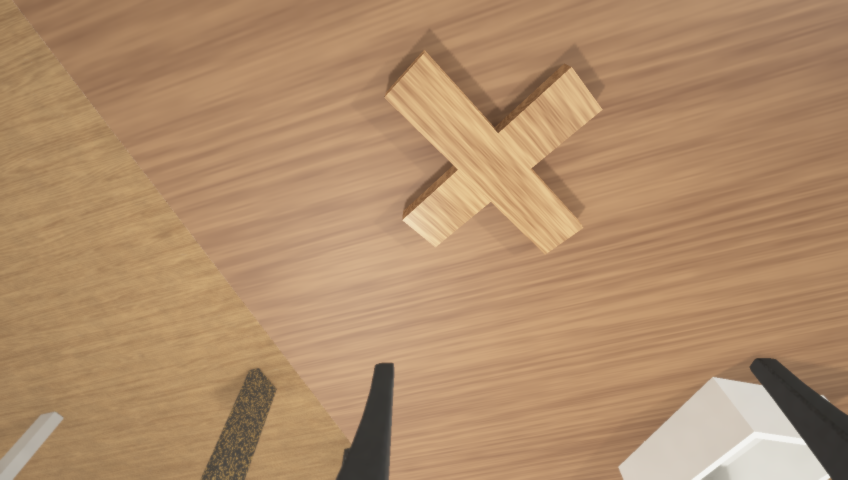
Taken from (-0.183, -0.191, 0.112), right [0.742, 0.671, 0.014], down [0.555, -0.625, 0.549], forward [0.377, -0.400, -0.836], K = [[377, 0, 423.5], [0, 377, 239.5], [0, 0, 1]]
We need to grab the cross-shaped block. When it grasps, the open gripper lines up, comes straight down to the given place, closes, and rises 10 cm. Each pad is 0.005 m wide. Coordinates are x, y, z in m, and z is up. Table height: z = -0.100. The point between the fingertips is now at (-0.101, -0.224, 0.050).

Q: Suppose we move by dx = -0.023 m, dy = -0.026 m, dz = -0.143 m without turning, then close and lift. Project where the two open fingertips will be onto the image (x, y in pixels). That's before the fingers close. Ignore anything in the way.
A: (348, 165) and (506, 164)

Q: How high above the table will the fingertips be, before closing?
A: 0.007 m

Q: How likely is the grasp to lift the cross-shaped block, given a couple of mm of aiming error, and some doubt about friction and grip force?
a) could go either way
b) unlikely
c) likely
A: b
